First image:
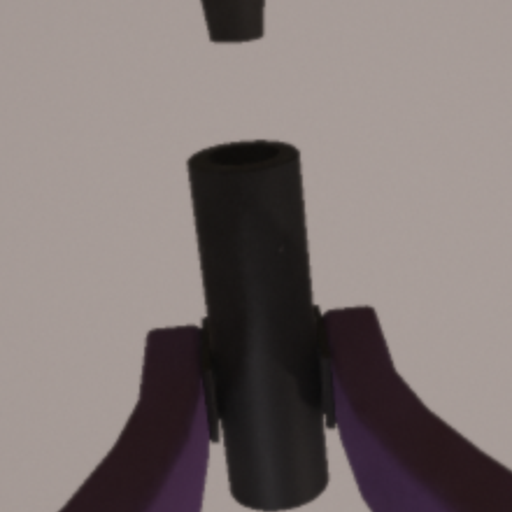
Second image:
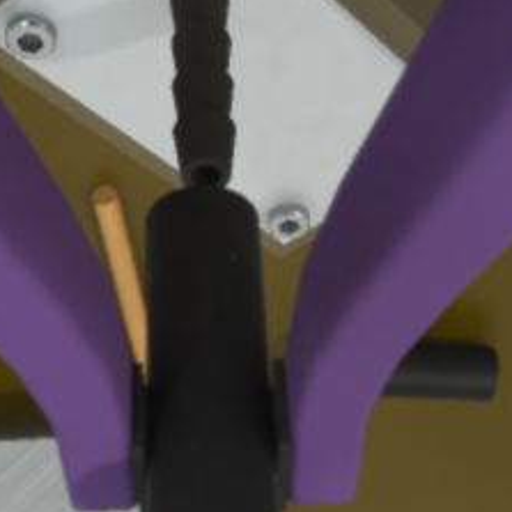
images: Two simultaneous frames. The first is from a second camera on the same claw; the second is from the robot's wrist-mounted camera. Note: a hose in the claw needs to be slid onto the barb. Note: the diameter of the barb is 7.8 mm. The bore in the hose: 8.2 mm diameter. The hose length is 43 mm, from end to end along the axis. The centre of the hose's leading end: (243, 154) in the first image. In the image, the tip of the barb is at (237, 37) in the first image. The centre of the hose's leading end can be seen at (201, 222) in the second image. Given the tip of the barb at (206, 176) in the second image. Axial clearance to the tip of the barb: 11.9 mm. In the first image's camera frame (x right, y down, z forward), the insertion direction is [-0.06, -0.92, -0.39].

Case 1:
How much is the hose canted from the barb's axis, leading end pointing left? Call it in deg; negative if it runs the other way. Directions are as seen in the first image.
0
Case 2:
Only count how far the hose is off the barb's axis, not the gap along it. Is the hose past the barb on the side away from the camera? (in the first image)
No
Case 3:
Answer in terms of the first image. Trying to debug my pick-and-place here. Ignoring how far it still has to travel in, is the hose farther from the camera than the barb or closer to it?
Closer
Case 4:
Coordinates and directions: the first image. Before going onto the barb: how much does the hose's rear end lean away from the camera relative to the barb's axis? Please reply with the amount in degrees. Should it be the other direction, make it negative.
-1
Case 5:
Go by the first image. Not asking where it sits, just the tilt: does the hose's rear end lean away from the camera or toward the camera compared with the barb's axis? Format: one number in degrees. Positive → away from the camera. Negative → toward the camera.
-1
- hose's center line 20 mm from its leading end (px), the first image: (261, 316)
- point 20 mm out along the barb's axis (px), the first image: (254, 204)
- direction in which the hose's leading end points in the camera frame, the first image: [-0.07, -0.93, -0.36]
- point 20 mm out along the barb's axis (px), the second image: (211, 313)
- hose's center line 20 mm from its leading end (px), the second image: (207, 371)
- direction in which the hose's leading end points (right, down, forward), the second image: [-0.03, -0.85, 0.53]
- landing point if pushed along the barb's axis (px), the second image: (199, 141)
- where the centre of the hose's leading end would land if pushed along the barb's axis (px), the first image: (231, 48)
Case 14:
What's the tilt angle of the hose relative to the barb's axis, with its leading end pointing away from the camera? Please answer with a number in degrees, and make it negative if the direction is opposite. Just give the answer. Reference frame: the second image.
1
